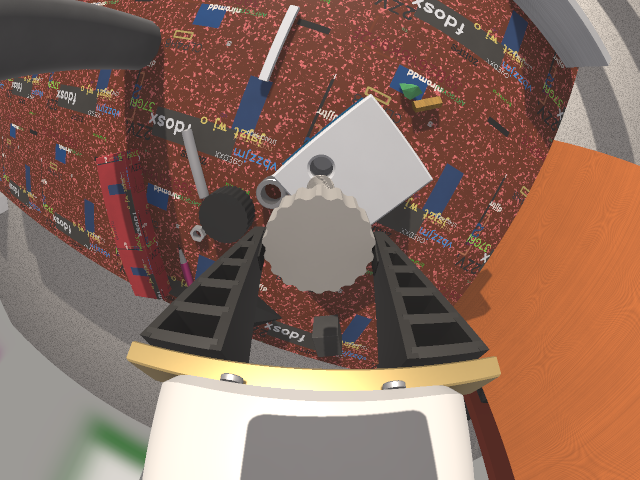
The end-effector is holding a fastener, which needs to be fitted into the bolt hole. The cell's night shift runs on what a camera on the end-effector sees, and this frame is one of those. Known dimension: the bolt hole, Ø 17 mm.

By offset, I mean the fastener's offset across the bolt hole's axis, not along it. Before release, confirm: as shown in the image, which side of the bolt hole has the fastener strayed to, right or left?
Right

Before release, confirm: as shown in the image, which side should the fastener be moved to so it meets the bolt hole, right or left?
Left

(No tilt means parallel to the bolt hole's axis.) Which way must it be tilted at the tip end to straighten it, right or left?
right

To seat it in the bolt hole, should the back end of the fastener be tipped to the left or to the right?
left

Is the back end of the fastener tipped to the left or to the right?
right

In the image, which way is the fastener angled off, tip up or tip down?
Tip up

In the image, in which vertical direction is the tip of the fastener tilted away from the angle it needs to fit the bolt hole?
Up

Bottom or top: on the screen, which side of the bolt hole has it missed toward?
bottom
